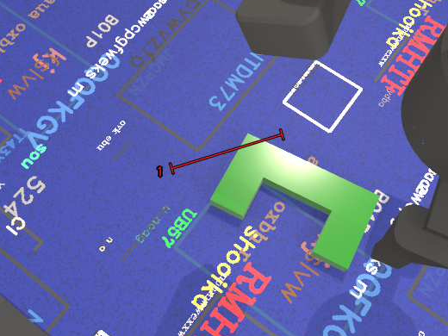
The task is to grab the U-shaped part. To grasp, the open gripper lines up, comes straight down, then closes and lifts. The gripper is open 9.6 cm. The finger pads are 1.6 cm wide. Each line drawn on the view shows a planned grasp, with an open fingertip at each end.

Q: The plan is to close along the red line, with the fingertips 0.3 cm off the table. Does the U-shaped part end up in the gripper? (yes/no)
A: no
